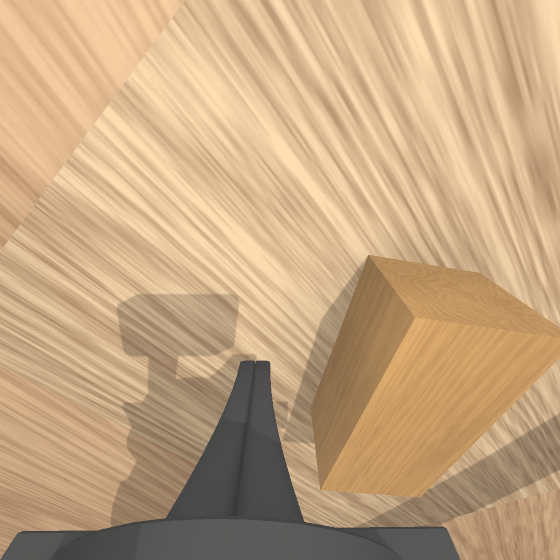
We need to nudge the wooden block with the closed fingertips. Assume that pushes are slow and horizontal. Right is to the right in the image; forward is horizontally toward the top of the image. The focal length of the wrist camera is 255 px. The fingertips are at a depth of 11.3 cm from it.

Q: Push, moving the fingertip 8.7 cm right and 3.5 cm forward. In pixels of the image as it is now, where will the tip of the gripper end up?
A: (481, 296)

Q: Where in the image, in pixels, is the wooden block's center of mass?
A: (396, 386)

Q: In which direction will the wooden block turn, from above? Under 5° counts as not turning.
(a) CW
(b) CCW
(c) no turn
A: a

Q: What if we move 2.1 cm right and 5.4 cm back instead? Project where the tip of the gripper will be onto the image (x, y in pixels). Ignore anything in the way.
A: (298, 433)

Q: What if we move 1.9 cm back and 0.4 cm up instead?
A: (256, 399)

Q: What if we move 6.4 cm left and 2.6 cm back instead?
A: (127, 401)

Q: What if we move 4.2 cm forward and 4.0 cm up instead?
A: (233, 371)

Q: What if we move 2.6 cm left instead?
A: (197, 364)

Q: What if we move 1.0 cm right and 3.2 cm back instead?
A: (278, 408)
